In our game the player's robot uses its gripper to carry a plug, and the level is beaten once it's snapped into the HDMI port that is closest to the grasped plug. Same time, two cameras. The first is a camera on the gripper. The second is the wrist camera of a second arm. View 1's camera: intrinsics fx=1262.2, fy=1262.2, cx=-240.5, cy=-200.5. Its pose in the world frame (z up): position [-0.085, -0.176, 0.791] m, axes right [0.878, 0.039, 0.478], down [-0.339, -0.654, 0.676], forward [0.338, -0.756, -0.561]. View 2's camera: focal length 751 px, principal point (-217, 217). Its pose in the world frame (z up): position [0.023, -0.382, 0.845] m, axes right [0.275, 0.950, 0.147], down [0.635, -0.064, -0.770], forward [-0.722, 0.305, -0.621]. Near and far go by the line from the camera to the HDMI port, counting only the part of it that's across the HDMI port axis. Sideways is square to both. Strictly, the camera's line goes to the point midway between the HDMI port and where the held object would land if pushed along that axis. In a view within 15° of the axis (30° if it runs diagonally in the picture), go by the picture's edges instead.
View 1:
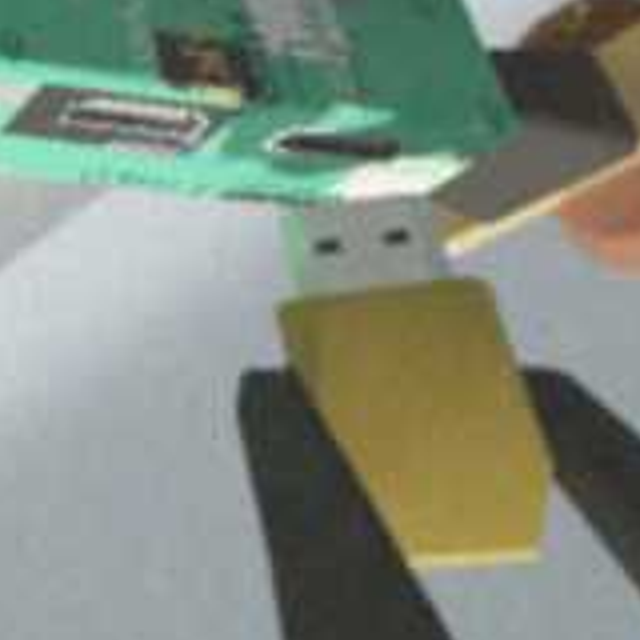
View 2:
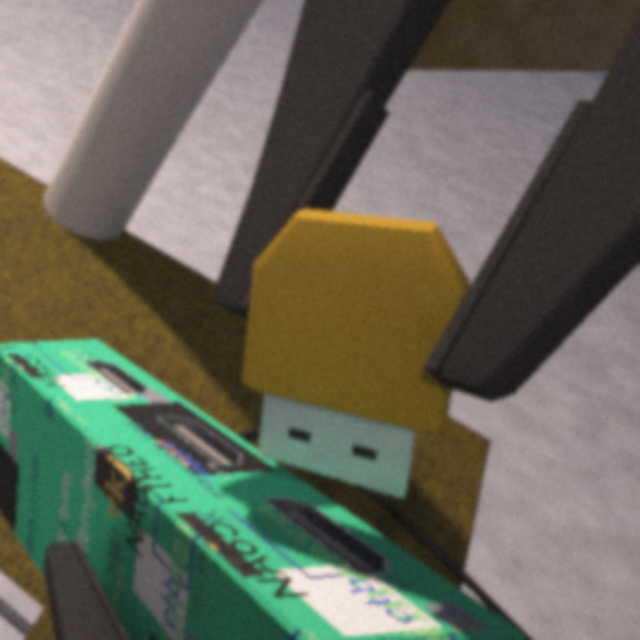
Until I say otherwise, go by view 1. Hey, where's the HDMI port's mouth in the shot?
(341, 144)

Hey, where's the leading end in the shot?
(351, 206)

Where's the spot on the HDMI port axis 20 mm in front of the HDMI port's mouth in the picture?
(404, 344)

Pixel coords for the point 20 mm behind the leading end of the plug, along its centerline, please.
(417, 425)

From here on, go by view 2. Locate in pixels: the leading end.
(330, 468)

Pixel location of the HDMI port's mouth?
(328, 532)

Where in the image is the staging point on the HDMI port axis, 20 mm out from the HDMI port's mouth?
(352, 373)

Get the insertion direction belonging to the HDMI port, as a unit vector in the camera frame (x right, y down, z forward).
[0.00, 0.98, 0.19]

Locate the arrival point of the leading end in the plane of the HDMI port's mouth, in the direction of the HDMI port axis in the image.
(322, 523)

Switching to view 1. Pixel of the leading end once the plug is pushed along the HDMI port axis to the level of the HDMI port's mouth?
(330, 138)

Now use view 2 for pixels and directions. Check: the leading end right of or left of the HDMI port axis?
Left

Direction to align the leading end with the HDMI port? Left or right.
Right

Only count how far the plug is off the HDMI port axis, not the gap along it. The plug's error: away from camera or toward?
Away from the camera.

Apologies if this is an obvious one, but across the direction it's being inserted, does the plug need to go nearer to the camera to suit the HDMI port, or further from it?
nearer

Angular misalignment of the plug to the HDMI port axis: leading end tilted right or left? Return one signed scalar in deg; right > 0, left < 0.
1

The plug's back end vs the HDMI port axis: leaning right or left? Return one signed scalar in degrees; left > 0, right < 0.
1

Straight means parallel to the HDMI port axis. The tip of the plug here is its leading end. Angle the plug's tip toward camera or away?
toward

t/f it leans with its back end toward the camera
true

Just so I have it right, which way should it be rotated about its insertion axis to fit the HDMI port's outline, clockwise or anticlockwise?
Clockwise

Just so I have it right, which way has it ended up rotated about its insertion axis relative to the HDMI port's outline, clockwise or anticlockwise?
Anticlockwise

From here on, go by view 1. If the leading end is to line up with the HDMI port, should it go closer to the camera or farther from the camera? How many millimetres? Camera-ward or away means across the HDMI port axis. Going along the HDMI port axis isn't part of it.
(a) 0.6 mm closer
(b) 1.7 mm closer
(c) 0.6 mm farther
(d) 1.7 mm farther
d

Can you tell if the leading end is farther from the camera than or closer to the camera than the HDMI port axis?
Closer
